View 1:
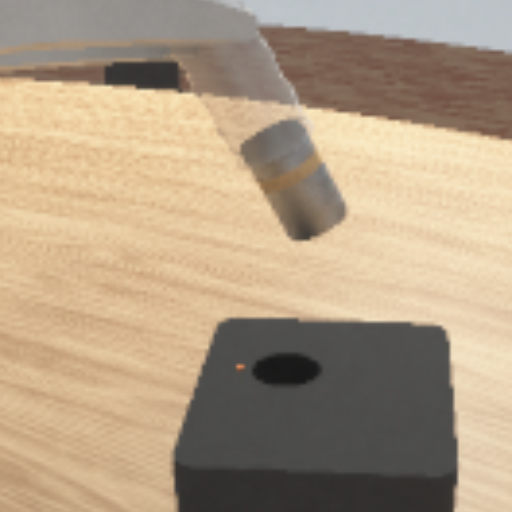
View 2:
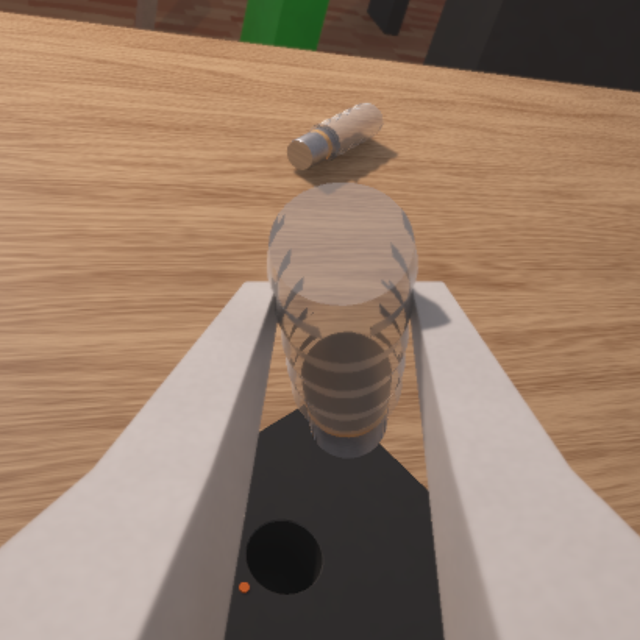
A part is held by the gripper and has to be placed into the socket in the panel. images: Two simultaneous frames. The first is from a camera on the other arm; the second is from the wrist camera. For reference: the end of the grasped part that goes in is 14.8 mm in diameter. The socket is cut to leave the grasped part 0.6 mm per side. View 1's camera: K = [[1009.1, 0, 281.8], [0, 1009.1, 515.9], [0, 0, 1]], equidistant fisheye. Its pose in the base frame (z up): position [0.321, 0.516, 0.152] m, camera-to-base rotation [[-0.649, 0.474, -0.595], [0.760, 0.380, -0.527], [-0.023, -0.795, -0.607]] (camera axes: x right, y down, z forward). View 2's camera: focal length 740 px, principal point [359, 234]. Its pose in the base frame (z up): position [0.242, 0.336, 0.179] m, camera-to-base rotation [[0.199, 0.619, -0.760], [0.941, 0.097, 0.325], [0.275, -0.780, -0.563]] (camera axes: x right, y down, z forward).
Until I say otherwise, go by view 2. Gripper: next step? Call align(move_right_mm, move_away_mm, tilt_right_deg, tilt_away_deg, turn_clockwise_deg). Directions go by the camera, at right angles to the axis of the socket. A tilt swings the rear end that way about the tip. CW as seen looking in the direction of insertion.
align(-1.3, -8.1, 8, 25, 0)
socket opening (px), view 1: [286, 369]
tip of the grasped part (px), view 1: [319, 223]
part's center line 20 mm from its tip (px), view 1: [276, 148]
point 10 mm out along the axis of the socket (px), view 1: [285, 331]
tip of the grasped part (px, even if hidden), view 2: [348, 420]
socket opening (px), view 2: [285, 555]
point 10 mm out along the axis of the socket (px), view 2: [296, 528]
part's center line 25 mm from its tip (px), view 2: [346, 369]
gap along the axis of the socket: 36.1 mm
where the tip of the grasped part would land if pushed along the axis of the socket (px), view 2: [304, 526]
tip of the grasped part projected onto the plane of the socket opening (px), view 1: [320, 365]

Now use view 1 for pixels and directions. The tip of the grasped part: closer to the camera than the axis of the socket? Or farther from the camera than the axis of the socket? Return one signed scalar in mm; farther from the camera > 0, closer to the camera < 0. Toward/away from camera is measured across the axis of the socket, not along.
1.8
